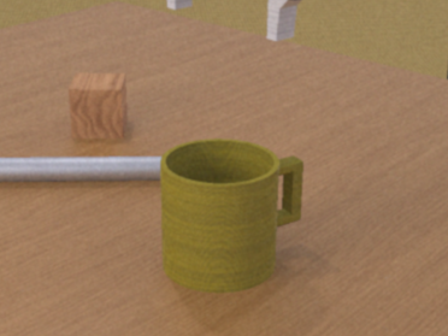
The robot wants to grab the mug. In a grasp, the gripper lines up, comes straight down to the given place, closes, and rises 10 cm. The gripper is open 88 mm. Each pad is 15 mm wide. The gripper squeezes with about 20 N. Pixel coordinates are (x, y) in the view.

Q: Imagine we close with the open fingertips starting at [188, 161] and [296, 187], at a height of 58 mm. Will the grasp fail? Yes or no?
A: No
